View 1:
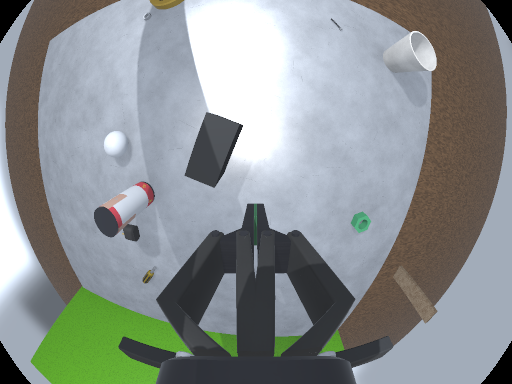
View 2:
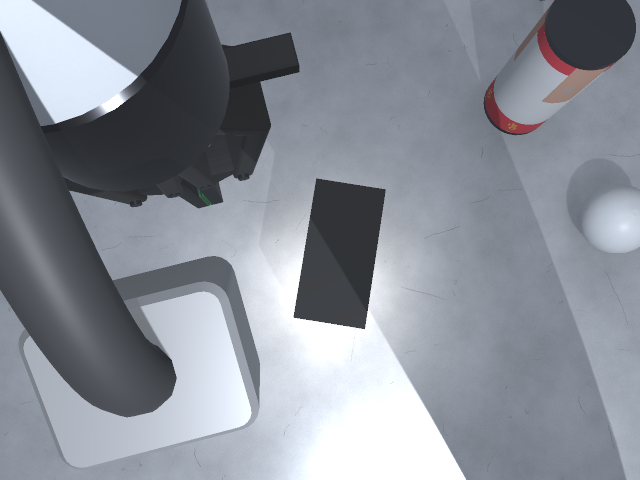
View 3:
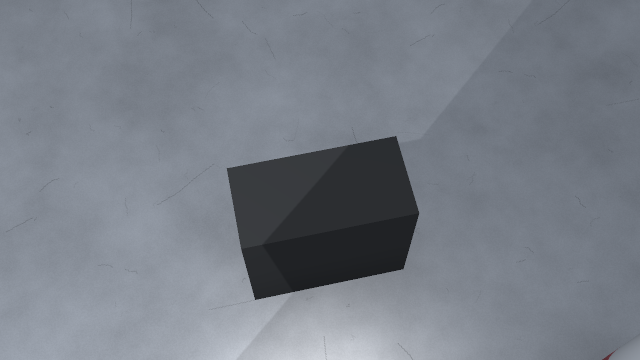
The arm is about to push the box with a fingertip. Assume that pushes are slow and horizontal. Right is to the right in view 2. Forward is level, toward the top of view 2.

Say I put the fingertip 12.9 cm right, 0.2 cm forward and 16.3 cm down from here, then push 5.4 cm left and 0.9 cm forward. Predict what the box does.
It slides, and turns counterclockwise by about 45° (seen from above).
